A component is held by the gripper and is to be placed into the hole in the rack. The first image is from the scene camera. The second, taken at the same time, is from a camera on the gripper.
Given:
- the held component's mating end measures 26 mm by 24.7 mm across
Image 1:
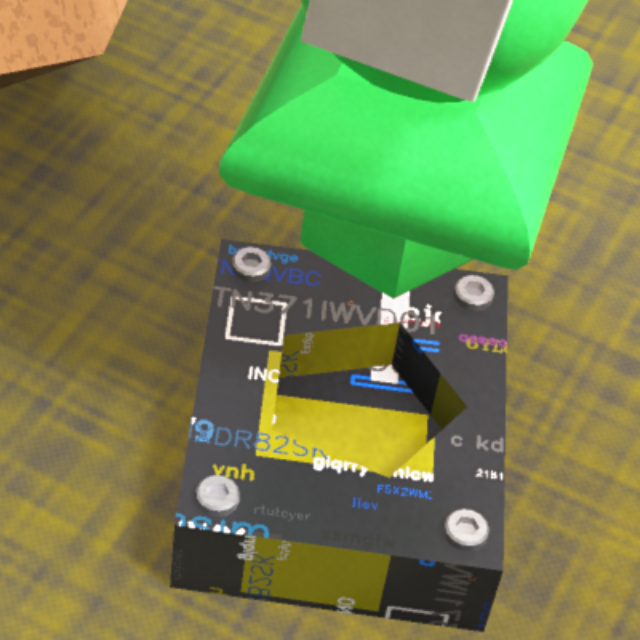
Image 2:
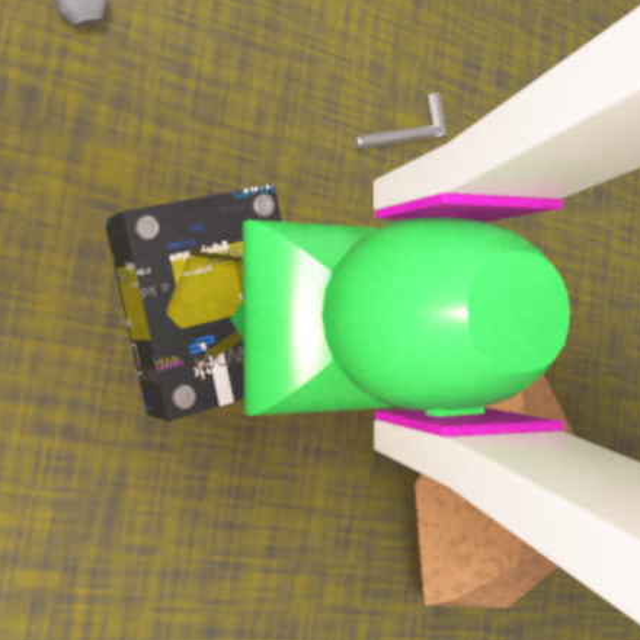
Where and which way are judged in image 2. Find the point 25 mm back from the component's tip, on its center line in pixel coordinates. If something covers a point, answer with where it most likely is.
(344, 317)
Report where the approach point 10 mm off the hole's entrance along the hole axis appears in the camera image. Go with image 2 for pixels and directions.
(235, 299)
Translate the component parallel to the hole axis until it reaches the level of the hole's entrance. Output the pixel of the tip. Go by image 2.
(222, 321)
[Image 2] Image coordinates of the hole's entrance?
(218, 300)
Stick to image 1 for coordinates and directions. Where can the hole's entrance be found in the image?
(362, 392)
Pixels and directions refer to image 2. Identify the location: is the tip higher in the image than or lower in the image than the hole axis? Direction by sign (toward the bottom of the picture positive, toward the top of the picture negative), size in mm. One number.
+5.7
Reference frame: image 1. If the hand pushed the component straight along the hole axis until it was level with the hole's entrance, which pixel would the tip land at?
(364, 364)
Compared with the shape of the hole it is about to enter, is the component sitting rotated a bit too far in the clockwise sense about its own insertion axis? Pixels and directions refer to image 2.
Yes
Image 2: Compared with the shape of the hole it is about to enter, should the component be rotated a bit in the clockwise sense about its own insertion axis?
No
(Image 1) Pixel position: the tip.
(389, 231)
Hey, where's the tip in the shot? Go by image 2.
(279, 319)
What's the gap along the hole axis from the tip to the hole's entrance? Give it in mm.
29.9 mm
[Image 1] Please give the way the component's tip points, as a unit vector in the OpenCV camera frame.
[-0.03, 0.68, 0.74]
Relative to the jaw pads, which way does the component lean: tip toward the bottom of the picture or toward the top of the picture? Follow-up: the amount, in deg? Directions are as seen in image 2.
1° down
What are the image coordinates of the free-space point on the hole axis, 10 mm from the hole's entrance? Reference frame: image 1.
(370, 351)
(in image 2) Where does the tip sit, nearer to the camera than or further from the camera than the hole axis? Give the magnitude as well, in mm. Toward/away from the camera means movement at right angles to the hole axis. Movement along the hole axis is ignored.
0.9 mm further
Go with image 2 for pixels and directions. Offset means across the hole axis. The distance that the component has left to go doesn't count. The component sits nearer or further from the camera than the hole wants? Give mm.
Further, 0.9 mm.
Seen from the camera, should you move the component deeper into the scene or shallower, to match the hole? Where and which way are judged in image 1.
Shallower
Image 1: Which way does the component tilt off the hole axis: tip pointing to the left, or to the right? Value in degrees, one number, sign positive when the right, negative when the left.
0
